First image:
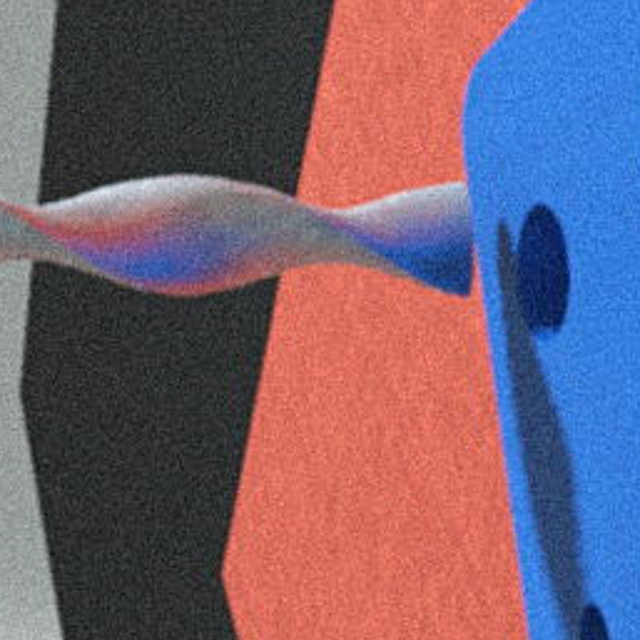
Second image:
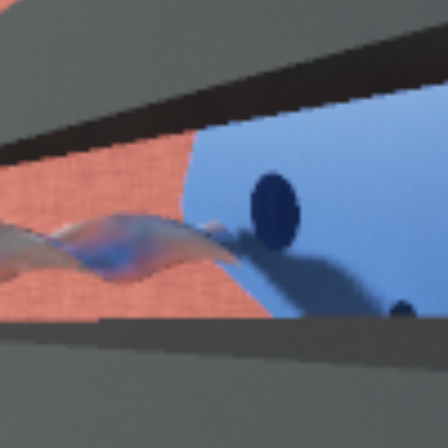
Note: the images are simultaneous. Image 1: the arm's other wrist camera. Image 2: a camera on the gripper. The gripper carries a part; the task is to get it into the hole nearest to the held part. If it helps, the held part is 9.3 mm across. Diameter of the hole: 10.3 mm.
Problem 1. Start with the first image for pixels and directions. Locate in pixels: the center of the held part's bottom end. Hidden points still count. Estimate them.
(464, 240)

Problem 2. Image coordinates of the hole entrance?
(542, 273)

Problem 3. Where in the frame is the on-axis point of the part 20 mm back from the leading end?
(205, 235)

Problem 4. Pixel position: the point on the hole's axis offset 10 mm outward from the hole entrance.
(405, 277)

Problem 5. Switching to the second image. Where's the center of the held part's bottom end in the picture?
(225, 243)

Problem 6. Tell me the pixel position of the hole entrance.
(274, 212)

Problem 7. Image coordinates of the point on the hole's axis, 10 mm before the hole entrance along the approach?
(215, 217)

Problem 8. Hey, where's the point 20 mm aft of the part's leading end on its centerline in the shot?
(101, 250)

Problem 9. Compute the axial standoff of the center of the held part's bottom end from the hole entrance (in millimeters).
2.8

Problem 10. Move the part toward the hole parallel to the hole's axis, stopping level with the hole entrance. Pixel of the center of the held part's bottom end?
(240, 242)

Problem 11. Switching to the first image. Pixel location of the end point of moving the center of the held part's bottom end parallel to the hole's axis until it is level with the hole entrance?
(500, 239)

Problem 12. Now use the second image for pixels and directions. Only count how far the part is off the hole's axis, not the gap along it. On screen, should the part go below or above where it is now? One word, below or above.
above

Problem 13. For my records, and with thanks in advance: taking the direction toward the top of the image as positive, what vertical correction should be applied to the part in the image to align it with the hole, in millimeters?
+3.5 mm

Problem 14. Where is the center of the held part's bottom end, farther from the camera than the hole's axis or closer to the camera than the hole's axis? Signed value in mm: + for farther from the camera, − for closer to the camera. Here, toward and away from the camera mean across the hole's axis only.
8.0

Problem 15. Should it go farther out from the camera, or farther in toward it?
Farther in toward the camera, 8.0 mm.

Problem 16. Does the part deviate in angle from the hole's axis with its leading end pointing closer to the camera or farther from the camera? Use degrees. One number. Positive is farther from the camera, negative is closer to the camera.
-1

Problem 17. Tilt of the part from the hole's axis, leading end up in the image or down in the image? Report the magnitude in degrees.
3° down

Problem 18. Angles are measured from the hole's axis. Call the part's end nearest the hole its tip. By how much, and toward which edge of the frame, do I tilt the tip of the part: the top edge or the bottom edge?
3° toward the top edge
